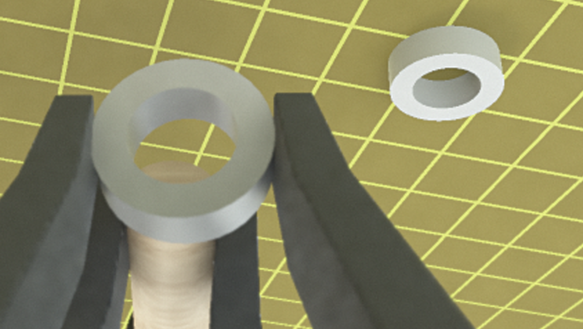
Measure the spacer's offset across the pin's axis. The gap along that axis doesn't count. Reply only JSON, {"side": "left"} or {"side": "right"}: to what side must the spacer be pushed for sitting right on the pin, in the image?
{"side": "left"}
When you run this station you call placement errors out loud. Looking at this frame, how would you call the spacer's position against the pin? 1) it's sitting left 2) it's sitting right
2
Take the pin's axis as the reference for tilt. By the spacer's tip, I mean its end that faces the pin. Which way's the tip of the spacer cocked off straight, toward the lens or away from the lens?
Away
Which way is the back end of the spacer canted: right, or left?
It's canted left.
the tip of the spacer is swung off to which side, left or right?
right
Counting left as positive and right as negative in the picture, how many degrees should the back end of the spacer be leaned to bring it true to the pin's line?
-4.1°
